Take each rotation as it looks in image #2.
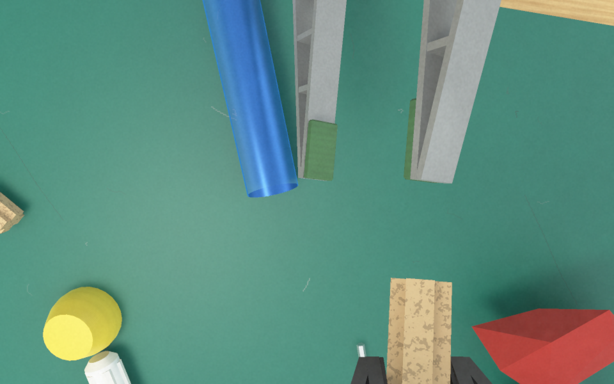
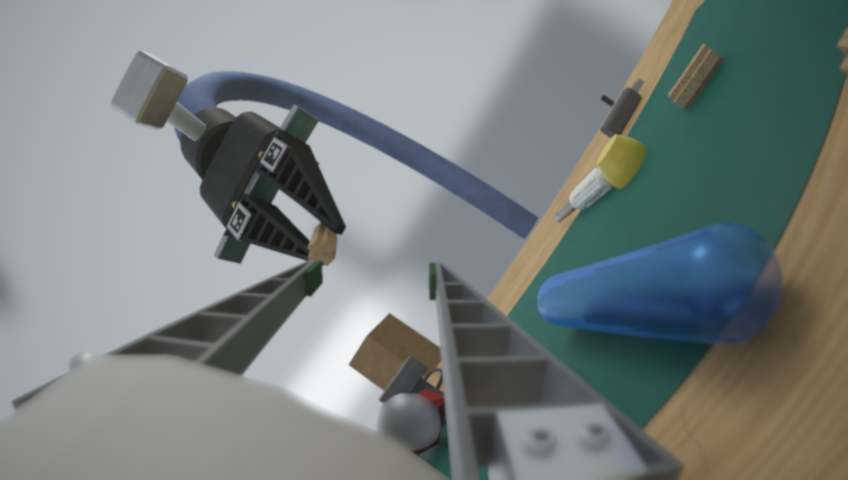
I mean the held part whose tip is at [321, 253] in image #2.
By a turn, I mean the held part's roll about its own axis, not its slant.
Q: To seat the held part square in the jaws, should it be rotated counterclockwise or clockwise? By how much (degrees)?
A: 15° counterclockwise

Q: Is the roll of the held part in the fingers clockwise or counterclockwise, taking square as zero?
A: Clockwise

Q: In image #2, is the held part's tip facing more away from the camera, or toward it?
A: Toward
